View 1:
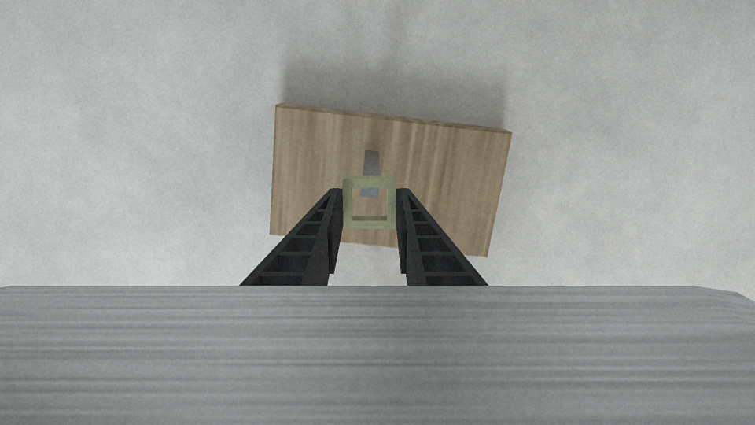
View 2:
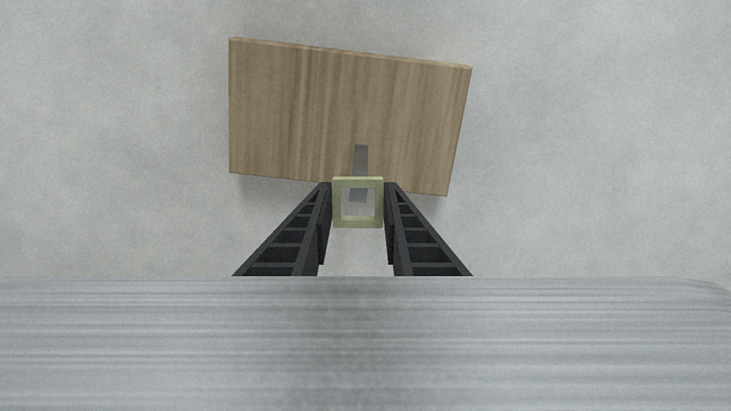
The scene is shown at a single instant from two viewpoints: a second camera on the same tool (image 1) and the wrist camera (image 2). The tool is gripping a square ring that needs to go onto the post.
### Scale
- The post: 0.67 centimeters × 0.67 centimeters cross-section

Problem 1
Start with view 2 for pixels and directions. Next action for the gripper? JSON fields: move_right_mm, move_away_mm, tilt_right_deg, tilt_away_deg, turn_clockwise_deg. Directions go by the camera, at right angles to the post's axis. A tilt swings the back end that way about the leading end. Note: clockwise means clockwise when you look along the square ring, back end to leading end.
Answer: {"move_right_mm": 0.0, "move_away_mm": 1.5, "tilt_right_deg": 0, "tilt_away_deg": 3, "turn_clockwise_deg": 7}
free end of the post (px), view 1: (370, 188)
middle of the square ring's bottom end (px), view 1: (369, 200)
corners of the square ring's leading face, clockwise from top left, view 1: (343, 175), (396, 175), (395, 224), (344, 224)
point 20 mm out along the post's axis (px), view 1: (369, 204)
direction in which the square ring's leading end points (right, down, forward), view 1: [-0.01, -0.36, 0.93]
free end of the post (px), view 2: (358, 194)
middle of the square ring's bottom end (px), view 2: (358, 200)
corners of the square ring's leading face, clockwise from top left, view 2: (332, 176), (383, 176), (382, 223), (333, 223)
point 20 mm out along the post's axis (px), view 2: (357, 215)
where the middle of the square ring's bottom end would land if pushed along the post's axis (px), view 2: (358, 190)
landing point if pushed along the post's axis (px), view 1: (370, 192)
